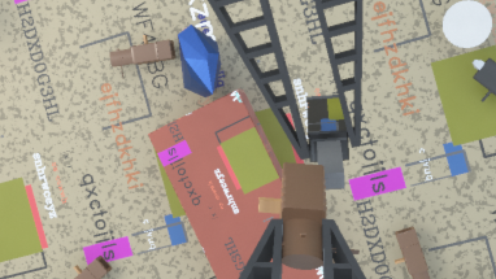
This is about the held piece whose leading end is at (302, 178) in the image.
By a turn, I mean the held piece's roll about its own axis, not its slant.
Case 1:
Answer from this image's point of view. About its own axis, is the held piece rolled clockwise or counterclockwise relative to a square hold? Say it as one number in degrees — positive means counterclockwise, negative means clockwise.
-4
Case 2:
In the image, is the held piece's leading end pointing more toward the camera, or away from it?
away
